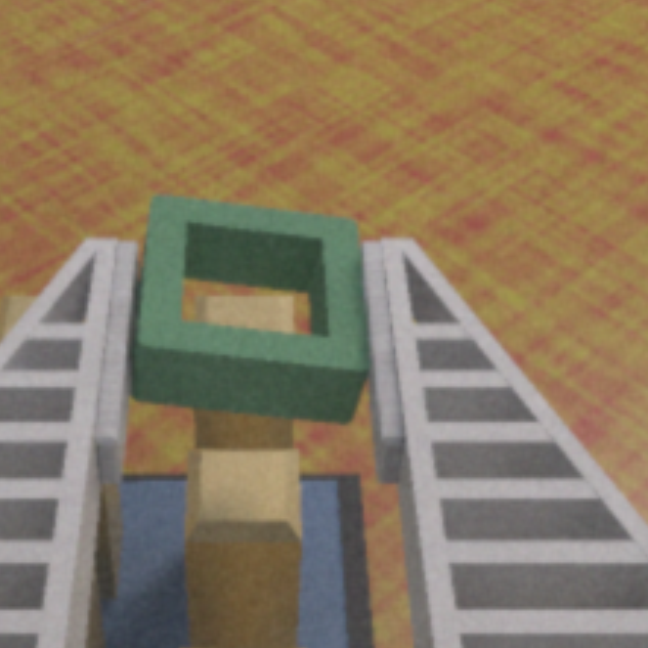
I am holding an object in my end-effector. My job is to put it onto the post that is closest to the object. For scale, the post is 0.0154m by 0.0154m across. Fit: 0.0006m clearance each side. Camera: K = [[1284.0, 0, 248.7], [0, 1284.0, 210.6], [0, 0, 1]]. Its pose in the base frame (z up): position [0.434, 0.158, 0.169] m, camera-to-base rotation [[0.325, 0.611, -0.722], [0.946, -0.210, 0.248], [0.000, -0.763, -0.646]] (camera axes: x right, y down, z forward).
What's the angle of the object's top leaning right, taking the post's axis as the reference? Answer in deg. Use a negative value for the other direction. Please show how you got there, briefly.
Lower end at (242, 333)
10 mm back along its center line: (256, 273)
If it were straight, that would be at (242, 273)
The difference has a component of 14.1 px right
At about 8.67 px/mm, that's 14.1 / 8.67 = 1.6 mm
Its top leans asin(1.6 / 10) = 9° that way, so its lower end points left
Answer: +9
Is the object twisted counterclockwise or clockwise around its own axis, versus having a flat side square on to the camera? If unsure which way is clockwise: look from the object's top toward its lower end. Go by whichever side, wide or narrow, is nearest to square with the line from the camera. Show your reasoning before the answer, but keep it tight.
Across its lower end, its midline runs from (136, 321) to (347, 345)
Square to the camera, that would run from (138, 309) to (346, 357)
So it's rolled about 9° counterclockwise
Answer: counterclockwise
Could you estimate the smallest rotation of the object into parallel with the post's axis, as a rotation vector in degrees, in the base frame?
[9, -3, 0]
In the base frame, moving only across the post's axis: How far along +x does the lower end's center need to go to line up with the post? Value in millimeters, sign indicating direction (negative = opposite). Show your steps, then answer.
Move right ≈ 0.0 mm, along [0.32, 0.95, 0.00]
Move to the far side ≈ -0.4 mm, along [-0.95, 0.32, 0.00]
x: 0.0 × 0.32 + -0.4 × -0.95 = 0.4 mm
Answer: +0.4
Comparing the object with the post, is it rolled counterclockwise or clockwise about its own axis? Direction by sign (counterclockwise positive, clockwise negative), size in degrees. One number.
0
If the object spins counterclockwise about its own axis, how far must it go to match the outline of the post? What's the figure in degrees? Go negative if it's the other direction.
0
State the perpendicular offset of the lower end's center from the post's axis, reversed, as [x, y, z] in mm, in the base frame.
[0.4, -0.1, 0.0]
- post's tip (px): (243, 484)
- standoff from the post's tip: 28.6 mm
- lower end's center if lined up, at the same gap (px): (242, 336)
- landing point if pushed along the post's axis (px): (243, 482)
